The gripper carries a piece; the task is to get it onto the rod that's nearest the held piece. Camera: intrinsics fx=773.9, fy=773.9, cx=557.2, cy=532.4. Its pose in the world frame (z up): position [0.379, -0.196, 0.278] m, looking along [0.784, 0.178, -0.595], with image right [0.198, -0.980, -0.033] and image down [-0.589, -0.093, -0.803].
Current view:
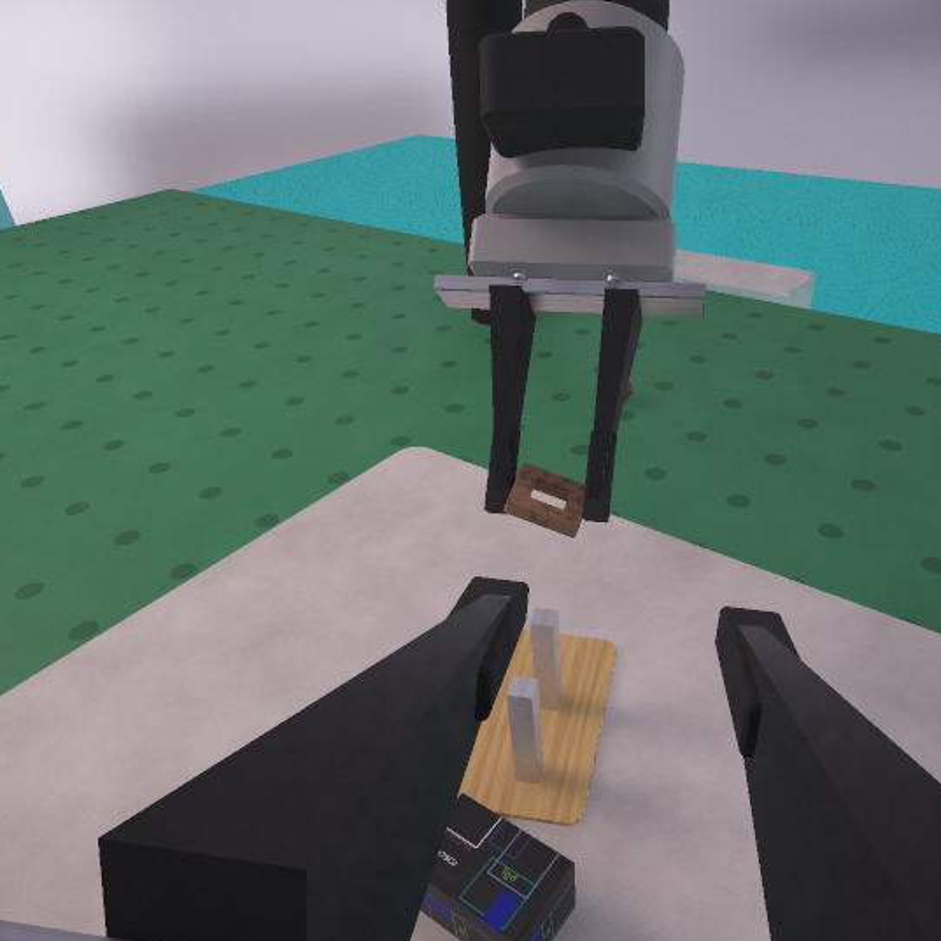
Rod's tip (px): (544, 616)
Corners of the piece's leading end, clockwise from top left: (519, 473), (586, 498), (574, 539), (502, 512)
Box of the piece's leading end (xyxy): [502, 473, 586, 539]
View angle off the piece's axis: 55°
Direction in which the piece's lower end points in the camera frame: [-0.30, 0.74, 0.60]
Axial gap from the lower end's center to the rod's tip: 46.1 mm
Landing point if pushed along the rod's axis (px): (550, 599)
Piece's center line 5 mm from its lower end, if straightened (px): (545, 493)
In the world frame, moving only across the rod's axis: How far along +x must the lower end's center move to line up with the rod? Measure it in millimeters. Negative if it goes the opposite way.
-10.1
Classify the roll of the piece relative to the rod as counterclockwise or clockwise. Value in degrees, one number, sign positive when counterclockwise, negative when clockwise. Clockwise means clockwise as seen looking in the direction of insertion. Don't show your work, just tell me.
+1
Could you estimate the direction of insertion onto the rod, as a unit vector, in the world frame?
[0.00, 0.00, -1.00]
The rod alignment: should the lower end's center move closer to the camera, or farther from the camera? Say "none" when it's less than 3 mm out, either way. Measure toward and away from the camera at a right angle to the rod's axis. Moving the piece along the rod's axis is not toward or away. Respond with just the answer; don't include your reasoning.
Closer
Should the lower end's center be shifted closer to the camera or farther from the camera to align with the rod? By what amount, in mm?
Closer, 9.7 mm
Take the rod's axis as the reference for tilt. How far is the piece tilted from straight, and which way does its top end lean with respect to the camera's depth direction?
3 degrees, top end toward the camera
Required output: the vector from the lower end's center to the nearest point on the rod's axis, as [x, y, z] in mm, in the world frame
[-10.1, 0.6, 0.0]
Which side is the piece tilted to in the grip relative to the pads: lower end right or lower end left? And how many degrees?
Can't tell exactly from this view: probably between 33° left and 5° left. I'd look again from closer, or from another side.
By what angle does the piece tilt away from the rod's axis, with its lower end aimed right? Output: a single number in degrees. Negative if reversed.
-19
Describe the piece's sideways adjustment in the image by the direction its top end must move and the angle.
Left, 19°
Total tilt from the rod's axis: 19°
